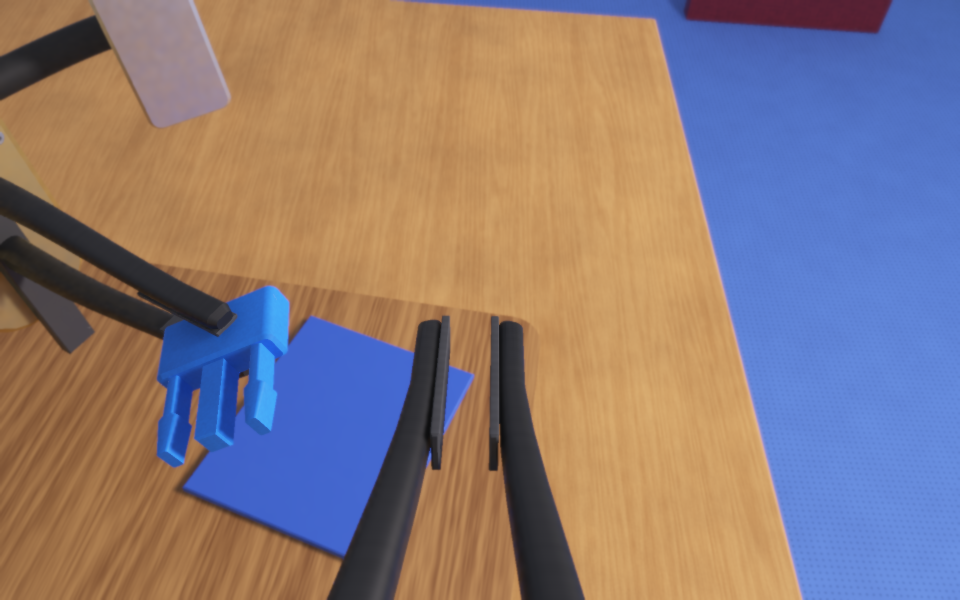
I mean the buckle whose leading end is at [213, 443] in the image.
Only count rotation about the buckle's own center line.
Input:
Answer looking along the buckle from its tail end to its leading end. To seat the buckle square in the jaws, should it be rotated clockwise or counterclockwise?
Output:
counterclockwise

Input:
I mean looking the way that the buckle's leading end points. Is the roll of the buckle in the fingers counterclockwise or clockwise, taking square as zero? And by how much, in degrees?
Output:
15° clockwise

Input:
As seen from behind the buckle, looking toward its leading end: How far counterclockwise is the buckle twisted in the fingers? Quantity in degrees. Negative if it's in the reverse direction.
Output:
-15

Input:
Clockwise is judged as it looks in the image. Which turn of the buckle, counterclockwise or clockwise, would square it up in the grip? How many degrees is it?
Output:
15° clockwise
